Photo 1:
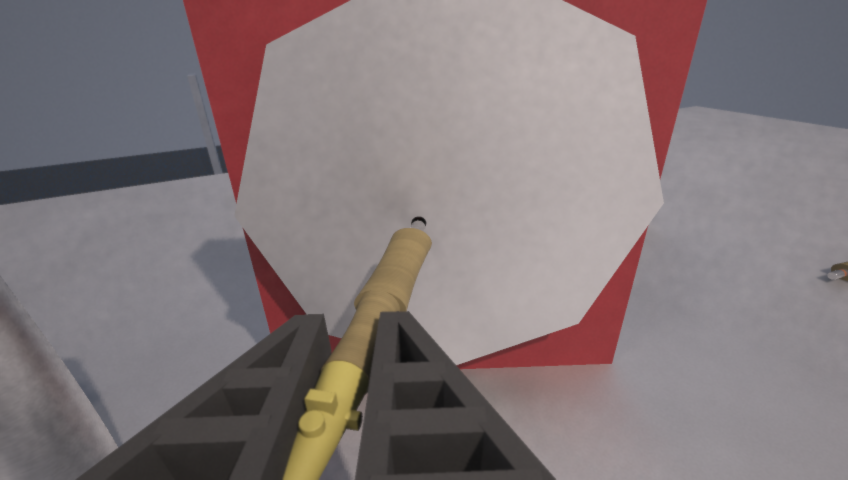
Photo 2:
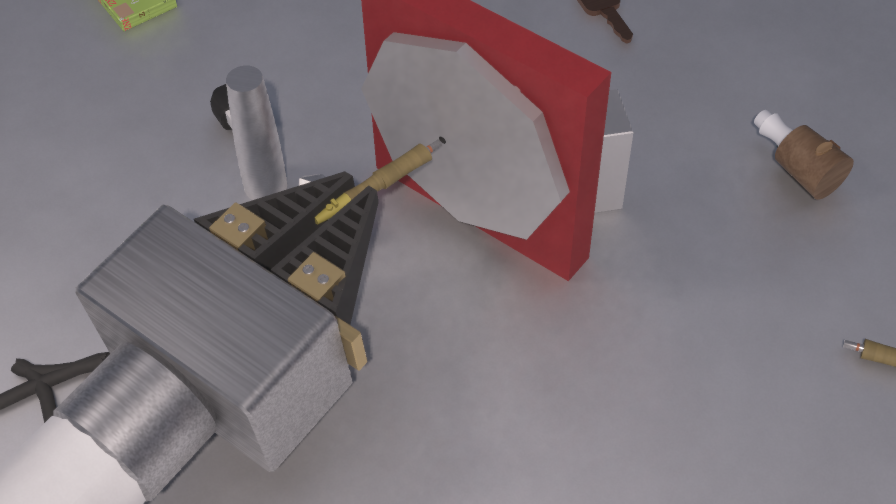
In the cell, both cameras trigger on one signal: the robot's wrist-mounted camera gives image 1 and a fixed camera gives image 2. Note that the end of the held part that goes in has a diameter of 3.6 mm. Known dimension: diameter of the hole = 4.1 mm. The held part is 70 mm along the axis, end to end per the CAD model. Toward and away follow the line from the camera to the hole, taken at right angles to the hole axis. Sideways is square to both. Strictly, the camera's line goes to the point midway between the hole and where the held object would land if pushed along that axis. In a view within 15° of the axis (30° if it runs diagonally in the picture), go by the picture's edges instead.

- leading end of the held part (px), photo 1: (418, 226)
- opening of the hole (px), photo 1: (418, 223)
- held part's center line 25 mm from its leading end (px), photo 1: (393, 278)
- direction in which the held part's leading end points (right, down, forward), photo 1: [0.19, -0.45, 0.87]
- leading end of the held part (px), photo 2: (439, 142)
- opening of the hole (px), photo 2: (442, 140)
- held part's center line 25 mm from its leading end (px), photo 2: (396, 169)
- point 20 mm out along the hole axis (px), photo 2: (415, 166)
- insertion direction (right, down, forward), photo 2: [0.61, -0.64, 0.47]
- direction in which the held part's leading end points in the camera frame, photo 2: [0.77, -0.52, 0.38]
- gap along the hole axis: 2.0 mm
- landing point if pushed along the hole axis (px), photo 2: (442, 140)
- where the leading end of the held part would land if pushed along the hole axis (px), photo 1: (418, 223)
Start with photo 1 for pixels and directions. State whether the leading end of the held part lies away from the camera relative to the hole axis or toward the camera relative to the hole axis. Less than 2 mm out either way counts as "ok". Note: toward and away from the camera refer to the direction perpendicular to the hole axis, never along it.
ok
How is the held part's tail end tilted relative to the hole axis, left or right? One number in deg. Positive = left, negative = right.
12
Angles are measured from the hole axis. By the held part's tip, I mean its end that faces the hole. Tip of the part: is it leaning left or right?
Right.
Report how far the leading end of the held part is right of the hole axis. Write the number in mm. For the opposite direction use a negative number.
0.0
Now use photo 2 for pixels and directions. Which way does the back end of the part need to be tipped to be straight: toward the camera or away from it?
The back end needs to be tipped toward the camera.
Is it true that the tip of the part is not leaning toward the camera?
No
